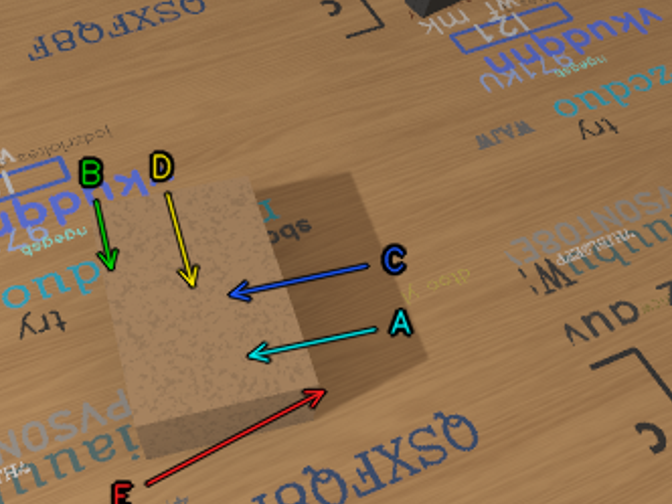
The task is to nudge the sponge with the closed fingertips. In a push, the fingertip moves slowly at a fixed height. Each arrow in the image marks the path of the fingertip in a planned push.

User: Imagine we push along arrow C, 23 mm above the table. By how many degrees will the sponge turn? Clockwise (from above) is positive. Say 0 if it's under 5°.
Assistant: 0
